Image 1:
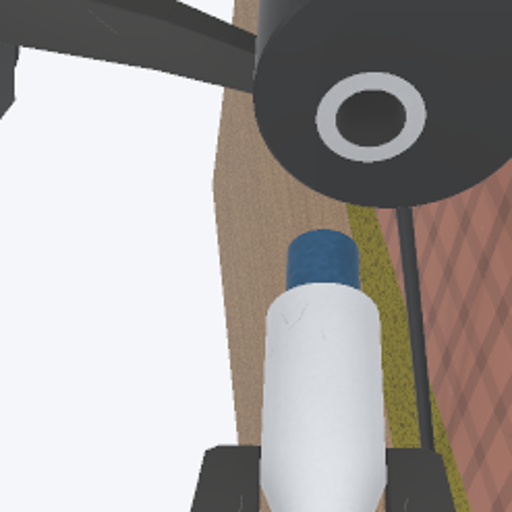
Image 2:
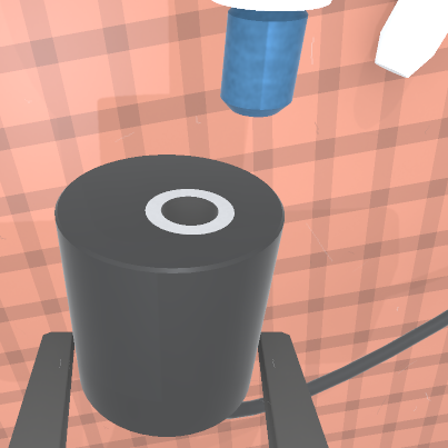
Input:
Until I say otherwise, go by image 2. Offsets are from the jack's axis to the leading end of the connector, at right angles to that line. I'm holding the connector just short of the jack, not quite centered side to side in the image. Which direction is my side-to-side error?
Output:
Rightward.
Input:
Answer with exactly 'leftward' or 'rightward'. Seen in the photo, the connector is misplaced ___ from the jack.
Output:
rightward
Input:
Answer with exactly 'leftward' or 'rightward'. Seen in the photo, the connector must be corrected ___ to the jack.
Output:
leftward
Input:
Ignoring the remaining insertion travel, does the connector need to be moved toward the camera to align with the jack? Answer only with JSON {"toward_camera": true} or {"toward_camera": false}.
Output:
{"toward_camera": false}
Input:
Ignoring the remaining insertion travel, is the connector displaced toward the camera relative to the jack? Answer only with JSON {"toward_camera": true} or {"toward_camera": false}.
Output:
{"toward_camera": true}
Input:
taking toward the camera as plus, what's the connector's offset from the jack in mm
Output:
+4.0 mm
